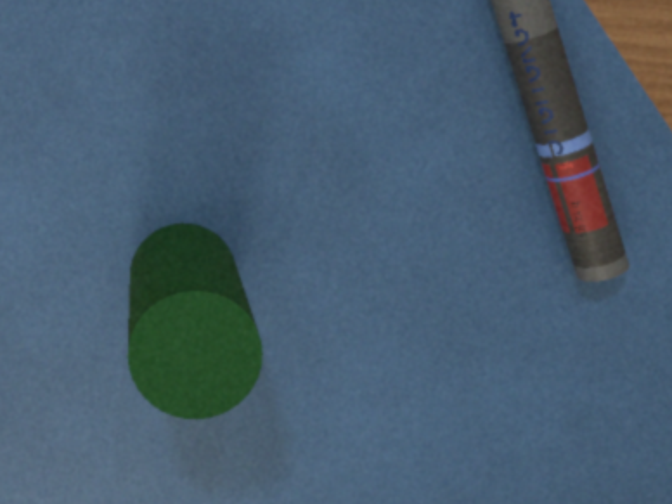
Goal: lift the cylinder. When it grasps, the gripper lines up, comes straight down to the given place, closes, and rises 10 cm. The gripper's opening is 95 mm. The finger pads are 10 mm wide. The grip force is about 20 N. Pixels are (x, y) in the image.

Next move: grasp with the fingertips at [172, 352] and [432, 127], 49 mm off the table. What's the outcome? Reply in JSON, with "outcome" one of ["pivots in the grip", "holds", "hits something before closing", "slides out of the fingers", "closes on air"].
{"outcome": "hits something before closing"}
